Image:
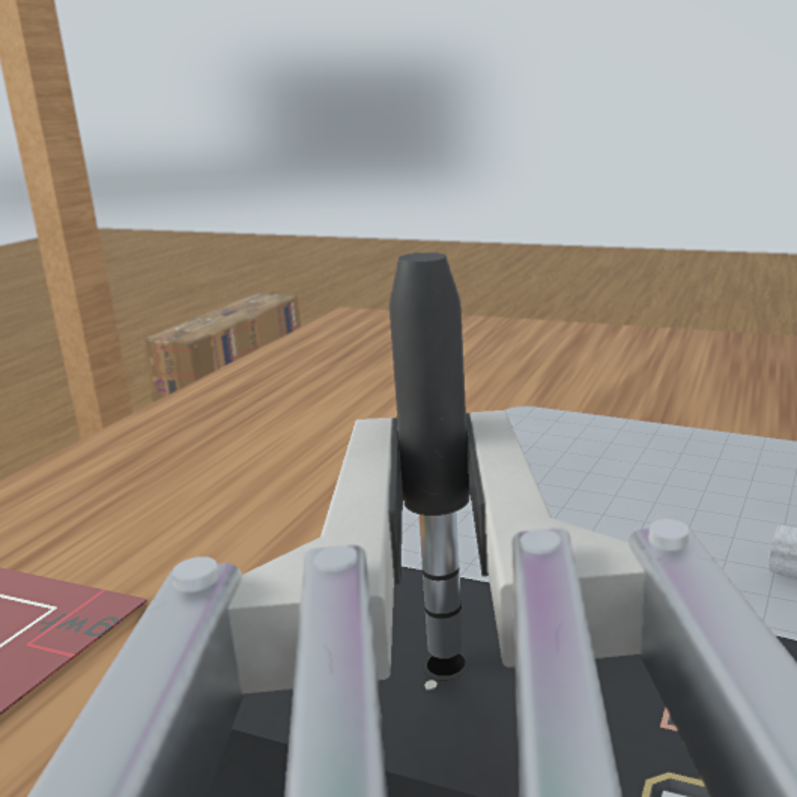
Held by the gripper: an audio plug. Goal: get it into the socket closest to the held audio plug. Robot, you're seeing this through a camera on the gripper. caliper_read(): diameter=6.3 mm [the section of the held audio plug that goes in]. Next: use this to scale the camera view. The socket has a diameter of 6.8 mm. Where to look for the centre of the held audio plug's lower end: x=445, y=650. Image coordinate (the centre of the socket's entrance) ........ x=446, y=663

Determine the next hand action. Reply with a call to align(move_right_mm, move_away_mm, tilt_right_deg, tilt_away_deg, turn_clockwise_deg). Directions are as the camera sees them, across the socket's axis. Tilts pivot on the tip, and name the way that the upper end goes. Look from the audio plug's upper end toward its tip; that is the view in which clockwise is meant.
align(-0.1, 0.0, 0, 0, 0)
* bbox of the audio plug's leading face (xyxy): [433, 642, 458, 658]
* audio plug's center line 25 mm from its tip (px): x=438, y=526
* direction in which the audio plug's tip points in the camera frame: [0.02, 0.94, 0.33]
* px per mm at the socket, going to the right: 5.6
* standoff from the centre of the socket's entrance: 3 mm
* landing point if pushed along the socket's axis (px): x=446, y=663
